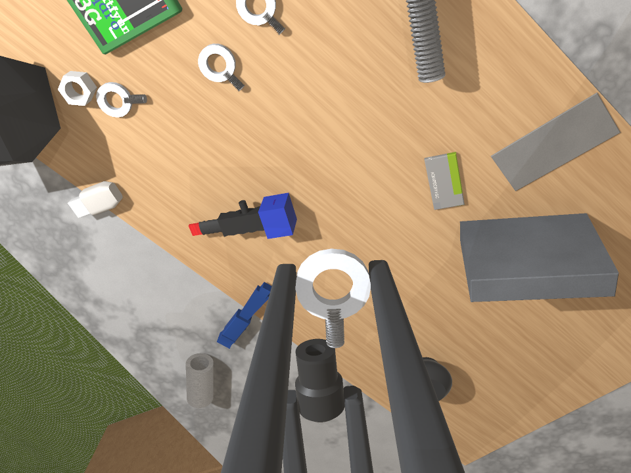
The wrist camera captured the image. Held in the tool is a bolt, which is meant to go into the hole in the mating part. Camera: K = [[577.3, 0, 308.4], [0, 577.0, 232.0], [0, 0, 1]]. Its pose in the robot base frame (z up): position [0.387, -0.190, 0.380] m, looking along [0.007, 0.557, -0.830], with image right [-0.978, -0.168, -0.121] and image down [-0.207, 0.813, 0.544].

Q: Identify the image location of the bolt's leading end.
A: (335, 343)
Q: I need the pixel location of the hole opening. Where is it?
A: (315, 349)
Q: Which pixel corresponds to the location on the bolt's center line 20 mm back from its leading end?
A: (333, 288)
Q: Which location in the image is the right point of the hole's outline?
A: (325, 348)
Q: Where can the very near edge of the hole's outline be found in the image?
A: (315, 355)
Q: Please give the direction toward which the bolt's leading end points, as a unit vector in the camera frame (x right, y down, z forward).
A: [0.05, 0.92, 0.39]
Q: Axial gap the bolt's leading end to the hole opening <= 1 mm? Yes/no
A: yes
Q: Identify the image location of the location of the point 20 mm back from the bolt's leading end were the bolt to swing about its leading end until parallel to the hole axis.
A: (330, 288)
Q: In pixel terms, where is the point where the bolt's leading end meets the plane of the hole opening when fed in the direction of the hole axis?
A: (335, 344)
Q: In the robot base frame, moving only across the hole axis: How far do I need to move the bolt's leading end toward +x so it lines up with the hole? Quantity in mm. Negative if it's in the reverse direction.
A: 6.1
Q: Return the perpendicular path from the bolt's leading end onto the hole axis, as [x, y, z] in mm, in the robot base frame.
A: [6.1, 1.3, 3.2]
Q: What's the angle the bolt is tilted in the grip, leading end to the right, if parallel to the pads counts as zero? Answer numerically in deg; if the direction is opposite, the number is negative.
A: 0.0
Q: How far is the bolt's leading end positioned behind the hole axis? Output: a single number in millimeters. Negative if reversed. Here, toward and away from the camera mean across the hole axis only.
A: 2.1
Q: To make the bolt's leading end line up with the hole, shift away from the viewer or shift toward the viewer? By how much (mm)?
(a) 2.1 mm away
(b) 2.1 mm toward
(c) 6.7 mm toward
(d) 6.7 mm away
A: b
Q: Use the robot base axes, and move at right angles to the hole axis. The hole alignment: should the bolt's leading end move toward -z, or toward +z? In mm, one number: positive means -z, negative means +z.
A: -3.2
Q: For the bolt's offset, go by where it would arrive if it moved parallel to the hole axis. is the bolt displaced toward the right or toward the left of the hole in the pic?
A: toward the right
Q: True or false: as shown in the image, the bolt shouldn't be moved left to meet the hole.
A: False
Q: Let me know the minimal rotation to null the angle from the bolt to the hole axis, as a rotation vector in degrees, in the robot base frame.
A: [0, 0, 3]
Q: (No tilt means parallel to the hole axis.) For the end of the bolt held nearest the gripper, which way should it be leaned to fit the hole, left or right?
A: left
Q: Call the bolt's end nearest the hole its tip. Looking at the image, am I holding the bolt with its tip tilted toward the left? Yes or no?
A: Yes
